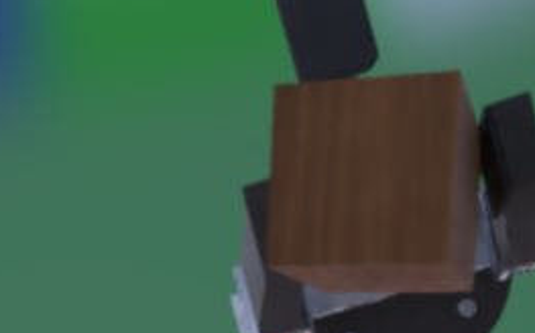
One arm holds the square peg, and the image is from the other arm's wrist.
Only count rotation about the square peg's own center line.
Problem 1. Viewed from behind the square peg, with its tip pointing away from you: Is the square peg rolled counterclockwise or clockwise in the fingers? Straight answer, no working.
counterclockwise

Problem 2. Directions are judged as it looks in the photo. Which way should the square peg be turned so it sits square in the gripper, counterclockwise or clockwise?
counterclockwise

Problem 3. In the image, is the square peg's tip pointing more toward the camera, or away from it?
toward
